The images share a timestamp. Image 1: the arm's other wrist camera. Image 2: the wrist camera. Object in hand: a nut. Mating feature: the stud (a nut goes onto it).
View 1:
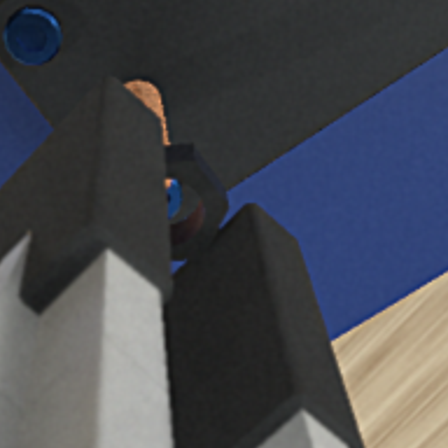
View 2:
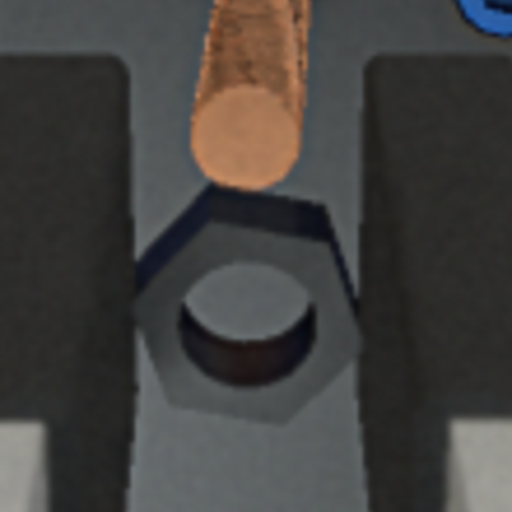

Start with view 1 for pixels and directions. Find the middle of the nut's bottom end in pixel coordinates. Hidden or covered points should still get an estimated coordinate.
(166, 192)

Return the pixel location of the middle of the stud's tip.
(144, 175)

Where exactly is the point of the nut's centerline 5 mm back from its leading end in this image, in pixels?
(168, 213)

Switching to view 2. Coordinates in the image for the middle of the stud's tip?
(245, 140)

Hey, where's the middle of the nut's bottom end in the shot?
(247, 280)

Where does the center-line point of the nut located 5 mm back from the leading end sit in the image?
(247, 325)

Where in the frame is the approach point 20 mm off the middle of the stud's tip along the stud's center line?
(224, 300)

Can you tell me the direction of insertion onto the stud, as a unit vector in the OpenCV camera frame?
[0.02, -0.42, 0.91]

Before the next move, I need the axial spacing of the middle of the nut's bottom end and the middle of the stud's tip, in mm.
10.9 mm

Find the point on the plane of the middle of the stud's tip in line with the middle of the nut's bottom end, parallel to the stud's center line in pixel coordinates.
(256, 195)

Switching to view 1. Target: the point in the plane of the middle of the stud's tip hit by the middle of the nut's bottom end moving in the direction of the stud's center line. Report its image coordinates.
(161, 151)

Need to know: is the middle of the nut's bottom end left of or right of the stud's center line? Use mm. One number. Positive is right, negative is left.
2.0

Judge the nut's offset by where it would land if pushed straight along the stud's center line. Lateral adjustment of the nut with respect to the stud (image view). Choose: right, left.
Left

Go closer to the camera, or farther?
Farther.

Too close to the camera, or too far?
Too close.
